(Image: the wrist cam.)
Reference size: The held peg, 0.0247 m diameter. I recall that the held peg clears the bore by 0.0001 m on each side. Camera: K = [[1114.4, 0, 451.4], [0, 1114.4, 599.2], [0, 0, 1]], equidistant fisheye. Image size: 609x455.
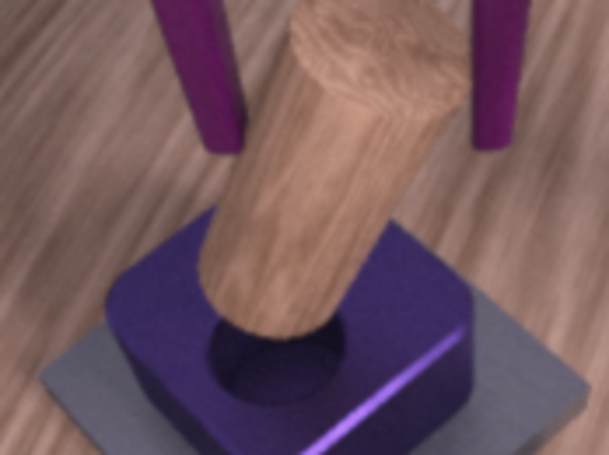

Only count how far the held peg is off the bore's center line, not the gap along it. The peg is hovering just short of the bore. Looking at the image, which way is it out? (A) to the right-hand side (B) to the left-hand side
A
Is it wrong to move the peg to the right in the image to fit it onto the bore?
Yes
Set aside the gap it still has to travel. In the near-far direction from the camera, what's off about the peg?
It's too far from the camera.
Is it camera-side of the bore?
No.
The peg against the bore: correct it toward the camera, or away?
toward the camera
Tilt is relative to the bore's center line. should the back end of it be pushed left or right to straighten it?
left
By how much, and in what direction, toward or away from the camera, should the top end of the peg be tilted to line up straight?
9° away from the camera
